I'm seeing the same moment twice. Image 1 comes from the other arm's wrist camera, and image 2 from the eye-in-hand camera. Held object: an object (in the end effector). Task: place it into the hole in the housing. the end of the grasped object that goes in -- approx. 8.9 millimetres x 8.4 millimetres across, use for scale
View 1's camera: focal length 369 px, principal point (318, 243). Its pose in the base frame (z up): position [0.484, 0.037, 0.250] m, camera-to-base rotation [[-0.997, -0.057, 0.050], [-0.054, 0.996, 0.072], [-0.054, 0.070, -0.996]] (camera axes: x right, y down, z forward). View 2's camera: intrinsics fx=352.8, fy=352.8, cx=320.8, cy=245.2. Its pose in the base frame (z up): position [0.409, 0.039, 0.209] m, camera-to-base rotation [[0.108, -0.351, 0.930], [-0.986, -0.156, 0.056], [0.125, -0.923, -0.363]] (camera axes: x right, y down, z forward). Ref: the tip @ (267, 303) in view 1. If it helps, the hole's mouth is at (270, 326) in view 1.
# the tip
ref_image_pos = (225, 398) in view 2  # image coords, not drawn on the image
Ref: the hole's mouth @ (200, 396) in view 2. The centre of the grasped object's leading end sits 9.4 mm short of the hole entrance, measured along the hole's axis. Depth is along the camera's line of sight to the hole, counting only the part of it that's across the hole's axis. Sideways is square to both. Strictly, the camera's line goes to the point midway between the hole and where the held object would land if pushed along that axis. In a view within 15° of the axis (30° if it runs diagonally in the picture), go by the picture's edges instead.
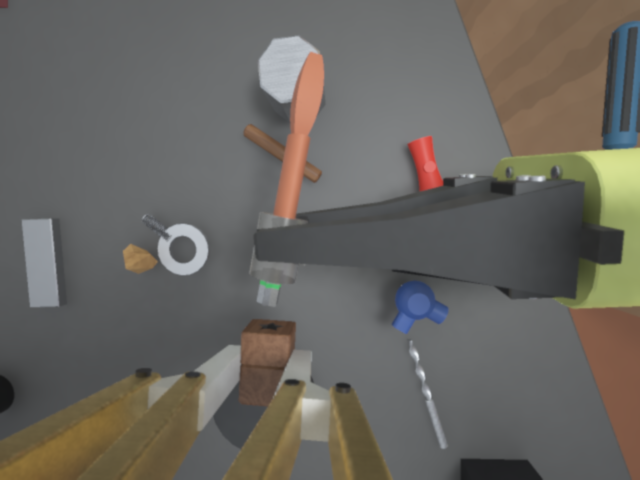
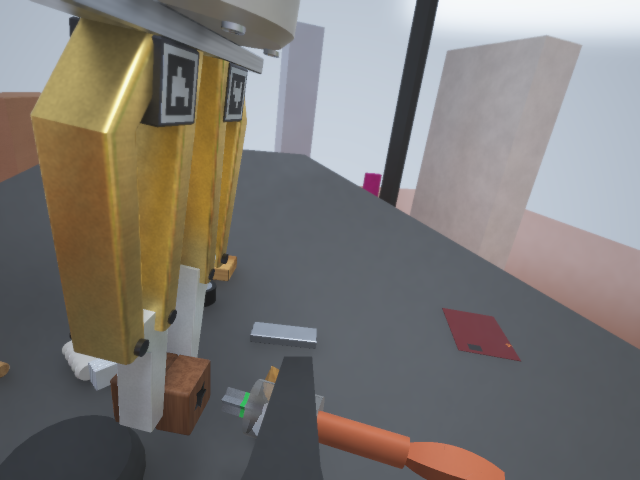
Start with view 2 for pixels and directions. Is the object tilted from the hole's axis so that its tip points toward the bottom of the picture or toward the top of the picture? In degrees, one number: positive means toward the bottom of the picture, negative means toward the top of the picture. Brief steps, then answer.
Tip at (225, 398)
50 mm back along its center line: (352, 436)
If it were straight, that would be at (353, 421)
The difference has a component of 15.1 px toward the bottom of the picture
At about 3.02 px/mm, that's 15.1 / 3.02 = 5.0 mm
Its tail end leans asin(5.0 / 50) = 6° that way, so its tip points toward the top of the picture
So: -6

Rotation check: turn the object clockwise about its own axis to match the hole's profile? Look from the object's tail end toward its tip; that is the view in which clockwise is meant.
yes

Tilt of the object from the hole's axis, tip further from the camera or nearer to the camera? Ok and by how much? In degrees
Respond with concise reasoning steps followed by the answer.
If it were straight, the object would be seen about 77° from end-on
It's seen about 71° from end-on
Its tail end leans 77 - 71 = 6° nearer to the camera, so its tip points further from the camera
So: 6° further

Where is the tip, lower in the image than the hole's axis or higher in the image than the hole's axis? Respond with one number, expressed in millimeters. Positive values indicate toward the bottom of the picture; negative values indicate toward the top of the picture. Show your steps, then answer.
Tip at (225, 398), hole at (200, 396)
Gap along the axis ≈ 9.4 mm
Pushed straight in, it lands at (202, 393)
Its miss has a component of 3.1 px toward the top of the picture
Scale that way ≈ 2.88 px/mm
Offset = 3.1 / 2.88 = 1.1 mm
So: -1.1

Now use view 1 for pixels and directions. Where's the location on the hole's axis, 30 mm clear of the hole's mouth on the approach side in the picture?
(273, 255)

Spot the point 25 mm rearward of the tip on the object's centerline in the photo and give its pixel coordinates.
(278, 245)

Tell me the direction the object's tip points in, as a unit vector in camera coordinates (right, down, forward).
[-0.19, 0.98, 0.08]

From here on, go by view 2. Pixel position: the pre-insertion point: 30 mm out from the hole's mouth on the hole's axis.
(276, 410)

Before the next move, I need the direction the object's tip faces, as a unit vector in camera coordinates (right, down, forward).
[-0.96, -0.20, 0.19]

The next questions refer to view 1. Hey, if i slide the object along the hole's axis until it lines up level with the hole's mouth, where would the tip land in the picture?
(266, 326)
